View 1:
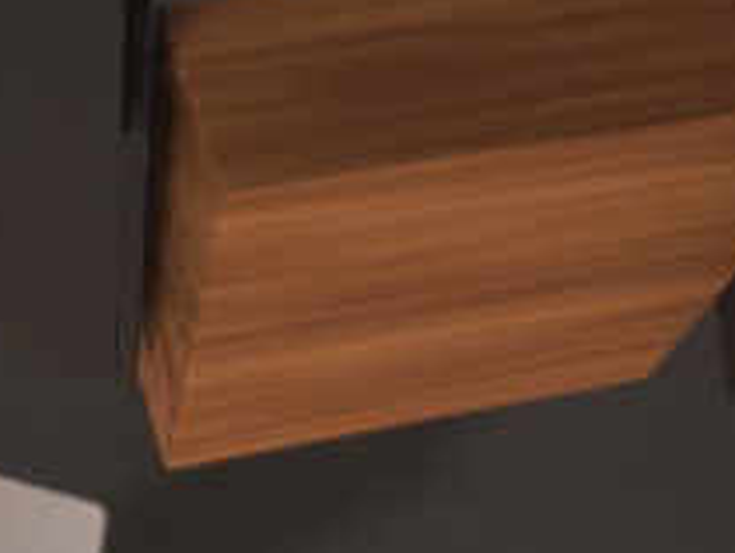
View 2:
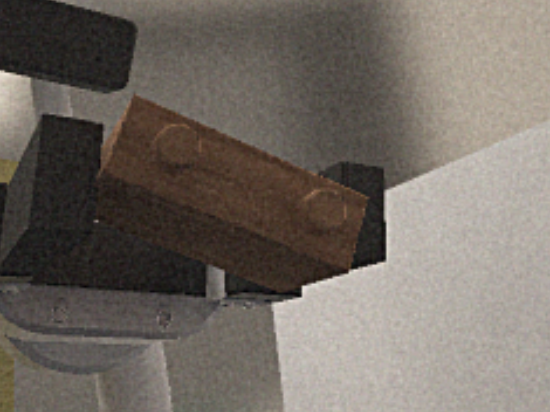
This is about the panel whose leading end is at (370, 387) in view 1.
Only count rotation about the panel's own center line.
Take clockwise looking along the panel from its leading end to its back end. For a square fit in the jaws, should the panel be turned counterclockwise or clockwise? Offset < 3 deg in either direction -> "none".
Counterclockwise
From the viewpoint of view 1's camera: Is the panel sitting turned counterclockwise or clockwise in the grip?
Counterclockwise
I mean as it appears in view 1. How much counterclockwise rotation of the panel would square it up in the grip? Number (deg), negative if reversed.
-16
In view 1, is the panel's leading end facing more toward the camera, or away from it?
Away
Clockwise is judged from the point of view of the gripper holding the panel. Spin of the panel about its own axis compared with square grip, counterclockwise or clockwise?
Counterclockwise
